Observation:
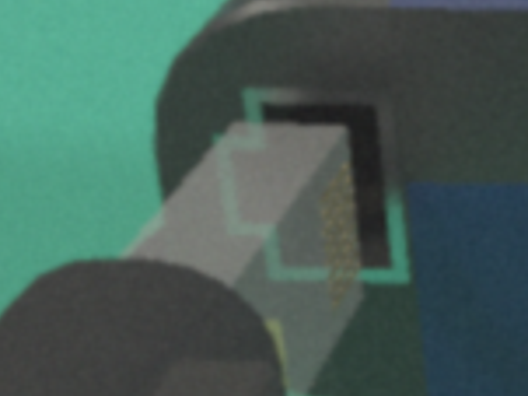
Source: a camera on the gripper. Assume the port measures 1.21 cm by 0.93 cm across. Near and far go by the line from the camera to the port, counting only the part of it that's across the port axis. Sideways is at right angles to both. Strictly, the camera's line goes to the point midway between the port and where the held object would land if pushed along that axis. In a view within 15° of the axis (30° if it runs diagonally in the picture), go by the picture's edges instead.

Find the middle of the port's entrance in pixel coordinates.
(328, 187)

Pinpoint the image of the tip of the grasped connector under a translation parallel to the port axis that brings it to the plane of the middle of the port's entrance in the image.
(326, 169)

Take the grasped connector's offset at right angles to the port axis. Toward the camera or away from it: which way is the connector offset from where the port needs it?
Toward

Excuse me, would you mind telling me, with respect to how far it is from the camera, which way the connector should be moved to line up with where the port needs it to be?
Farther from the camera

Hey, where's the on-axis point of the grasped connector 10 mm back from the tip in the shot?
(212, 333)

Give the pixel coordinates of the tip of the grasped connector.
(301, 208)

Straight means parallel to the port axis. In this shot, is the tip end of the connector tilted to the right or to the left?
It's tilted to the right.

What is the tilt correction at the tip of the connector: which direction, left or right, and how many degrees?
Left, 2°

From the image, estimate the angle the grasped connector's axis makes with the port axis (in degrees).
3°
